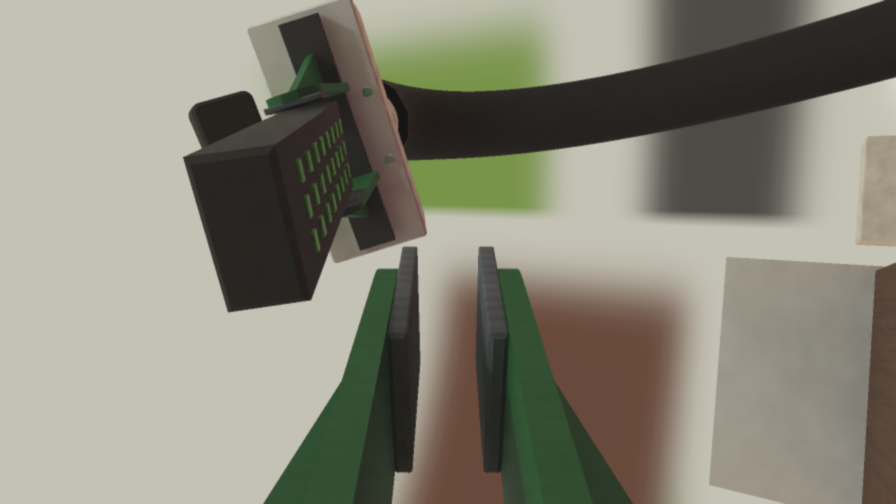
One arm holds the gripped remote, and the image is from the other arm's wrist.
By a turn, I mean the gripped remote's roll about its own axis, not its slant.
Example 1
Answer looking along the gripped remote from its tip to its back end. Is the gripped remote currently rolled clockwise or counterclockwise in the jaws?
Clockwise

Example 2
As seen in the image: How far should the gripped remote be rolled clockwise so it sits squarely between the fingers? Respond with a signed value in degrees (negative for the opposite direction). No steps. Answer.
-9

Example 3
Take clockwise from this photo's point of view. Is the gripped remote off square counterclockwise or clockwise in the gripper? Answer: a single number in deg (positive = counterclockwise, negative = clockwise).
-9

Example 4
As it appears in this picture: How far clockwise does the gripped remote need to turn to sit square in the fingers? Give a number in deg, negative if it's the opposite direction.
-9
